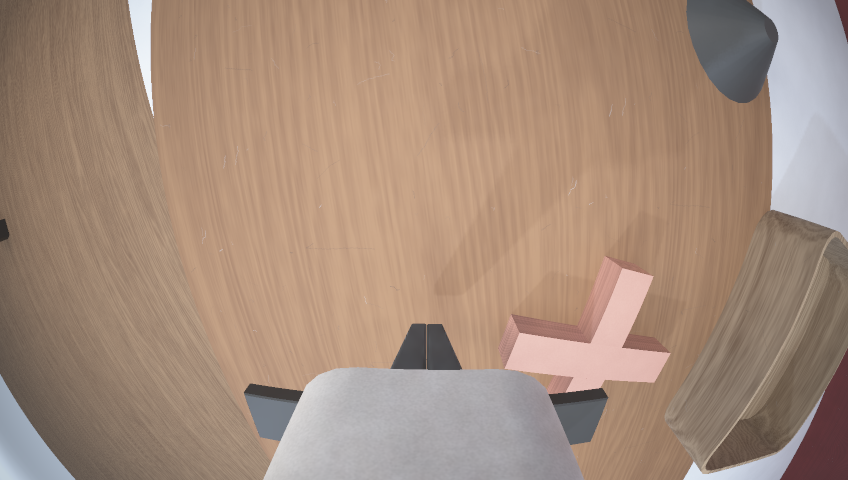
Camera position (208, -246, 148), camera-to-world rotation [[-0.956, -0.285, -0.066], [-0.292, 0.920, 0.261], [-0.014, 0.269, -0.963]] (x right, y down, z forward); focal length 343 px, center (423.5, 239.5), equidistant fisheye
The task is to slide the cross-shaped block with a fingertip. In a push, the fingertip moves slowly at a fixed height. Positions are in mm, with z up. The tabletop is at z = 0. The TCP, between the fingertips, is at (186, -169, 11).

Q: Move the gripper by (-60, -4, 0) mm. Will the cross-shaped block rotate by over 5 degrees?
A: No.
